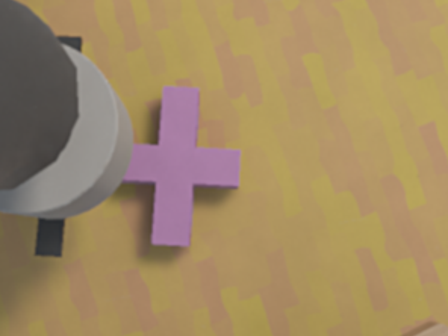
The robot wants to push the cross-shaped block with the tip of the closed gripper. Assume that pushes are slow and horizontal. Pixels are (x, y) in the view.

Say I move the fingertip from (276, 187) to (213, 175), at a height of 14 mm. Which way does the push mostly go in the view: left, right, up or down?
left

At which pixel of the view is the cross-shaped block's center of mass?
(177, 166)

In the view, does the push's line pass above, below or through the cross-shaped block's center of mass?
Through it

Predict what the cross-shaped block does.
It slides along with almost no turn.
